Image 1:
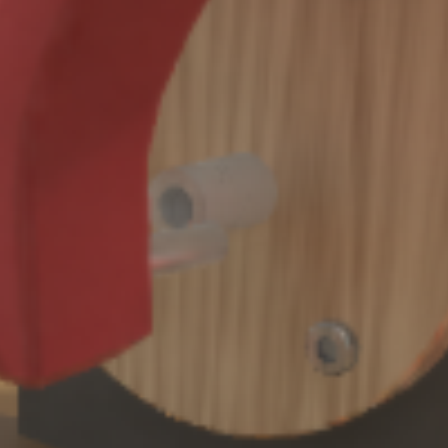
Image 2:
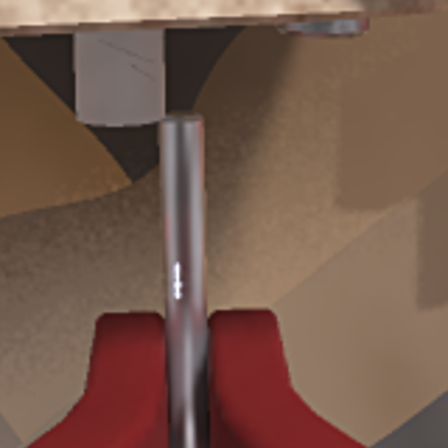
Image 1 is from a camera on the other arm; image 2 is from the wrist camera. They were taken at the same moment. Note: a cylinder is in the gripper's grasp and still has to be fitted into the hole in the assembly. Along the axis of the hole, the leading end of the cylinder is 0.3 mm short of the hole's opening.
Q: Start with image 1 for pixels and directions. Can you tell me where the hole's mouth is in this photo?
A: (176, 207)
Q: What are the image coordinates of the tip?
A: (215, 241)
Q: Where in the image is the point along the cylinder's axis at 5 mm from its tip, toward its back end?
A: (186, 248)
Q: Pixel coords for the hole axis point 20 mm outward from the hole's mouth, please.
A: (45, 241)
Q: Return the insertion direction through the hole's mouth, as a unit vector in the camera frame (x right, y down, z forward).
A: [0.59, -0.27, 0.76]
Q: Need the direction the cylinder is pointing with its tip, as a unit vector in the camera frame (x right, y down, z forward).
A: [0.57, -0.24, 0.78]
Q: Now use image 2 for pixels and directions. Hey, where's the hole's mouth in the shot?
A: (120, 116)
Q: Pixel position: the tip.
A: (180, 113)
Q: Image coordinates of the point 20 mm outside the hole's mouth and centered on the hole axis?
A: (126, 316)
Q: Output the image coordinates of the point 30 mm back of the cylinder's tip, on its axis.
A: (188, 400)
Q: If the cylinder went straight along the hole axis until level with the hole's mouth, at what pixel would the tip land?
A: (180, 110)
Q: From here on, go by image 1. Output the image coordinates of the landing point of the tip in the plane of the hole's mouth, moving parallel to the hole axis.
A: (217, 240)
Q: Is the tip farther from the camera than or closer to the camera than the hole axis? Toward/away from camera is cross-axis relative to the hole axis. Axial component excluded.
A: closer
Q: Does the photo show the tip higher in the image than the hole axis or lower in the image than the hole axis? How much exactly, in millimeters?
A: lower, 4 mm
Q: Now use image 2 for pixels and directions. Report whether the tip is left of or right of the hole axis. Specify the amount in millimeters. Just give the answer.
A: right, 6 mm
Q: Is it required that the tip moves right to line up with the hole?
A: no
